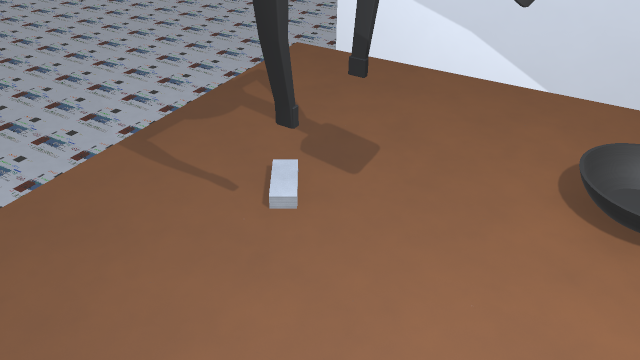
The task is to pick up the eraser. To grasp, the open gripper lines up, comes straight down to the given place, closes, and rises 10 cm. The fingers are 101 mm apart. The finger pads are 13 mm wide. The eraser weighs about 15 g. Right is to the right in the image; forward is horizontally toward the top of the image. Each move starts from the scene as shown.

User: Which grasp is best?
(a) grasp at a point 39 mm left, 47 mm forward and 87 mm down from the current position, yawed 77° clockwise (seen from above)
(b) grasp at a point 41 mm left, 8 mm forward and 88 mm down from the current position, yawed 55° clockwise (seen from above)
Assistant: (b)

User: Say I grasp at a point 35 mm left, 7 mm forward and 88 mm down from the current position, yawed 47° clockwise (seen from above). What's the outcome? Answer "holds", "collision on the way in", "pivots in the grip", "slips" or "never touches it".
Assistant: holds

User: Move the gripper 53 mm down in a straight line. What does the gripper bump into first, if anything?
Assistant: Nothing

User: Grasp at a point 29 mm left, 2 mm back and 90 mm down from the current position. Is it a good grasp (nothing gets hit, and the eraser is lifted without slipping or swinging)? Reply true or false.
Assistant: true

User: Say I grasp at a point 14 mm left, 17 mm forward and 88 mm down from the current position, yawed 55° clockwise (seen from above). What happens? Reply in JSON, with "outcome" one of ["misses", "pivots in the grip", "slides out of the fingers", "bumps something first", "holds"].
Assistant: {"outcome": "holds"}

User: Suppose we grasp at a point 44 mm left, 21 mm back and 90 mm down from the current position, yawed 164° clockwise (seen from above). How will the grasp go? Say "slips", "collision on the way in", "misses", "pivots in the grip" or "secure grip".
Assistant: collision on the way in

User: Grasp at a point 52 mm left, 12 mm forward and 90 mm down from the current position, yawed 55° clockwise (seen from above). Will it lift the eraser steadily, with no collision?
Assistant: Yes.

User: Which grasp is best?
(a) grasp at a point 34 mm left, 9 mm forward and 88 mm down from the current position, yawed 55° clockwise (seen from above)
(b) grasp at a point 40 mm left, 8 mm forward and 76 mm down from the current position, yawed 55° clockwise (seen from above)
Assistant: (a)

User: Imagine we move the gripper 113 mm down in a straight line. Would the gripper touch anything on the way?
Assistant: Yes.
